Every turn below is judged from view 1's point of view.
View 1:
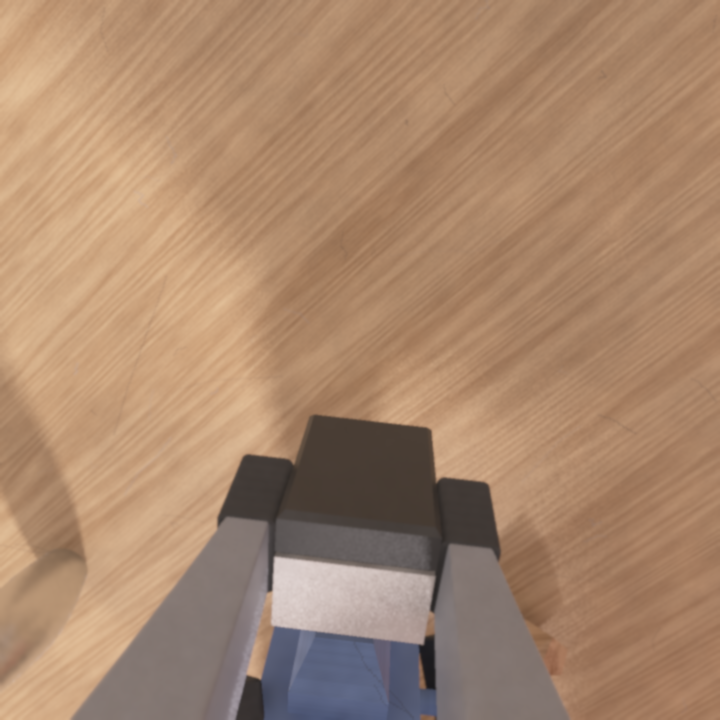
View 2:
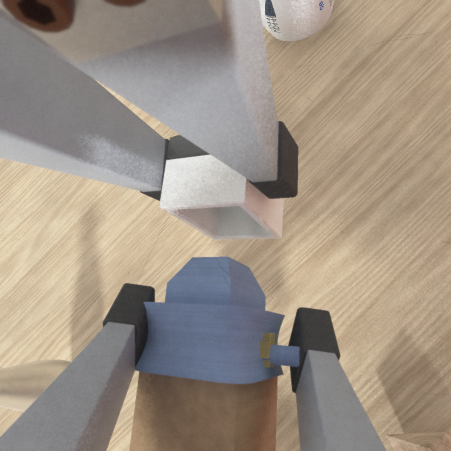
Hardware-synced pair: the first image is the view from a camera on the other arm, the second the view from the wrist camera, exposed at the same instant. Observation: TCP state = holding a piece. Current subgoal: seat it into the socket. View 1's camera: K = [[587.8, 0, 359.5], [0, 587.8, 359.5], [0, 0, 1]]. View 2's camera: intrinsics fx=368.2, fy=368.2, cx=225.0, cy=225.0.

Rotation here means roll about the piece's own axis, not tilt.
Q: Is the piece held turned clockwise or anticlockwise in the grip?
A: Clockwise
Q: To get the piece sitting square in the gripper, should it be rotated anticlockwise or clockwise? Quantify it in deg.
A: Anticlockwise, 25°
